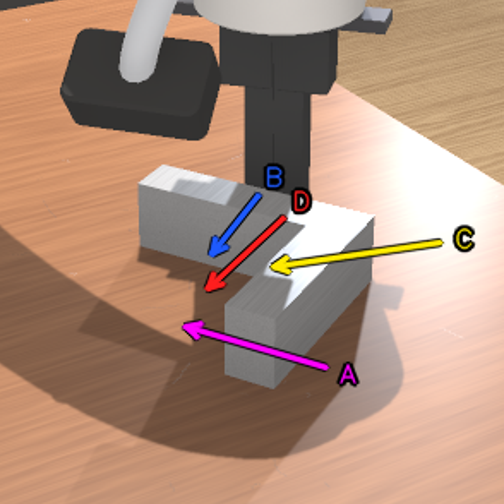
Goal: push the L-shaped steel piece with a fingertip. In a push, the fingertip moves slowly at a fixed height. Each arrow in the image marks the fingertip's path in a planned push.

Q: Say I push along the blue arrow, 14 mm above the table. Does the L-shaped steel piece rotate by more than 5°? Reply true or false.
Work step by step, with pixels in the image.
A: The push goes from (258, 195) to (212, 253).
In the image, it goes mostly down.
The center of mass is at (268, 259).
The push's line passes left of the center of mass.
Pushing down, left of the center of mass, turns it counterclockwise.
Answer: true
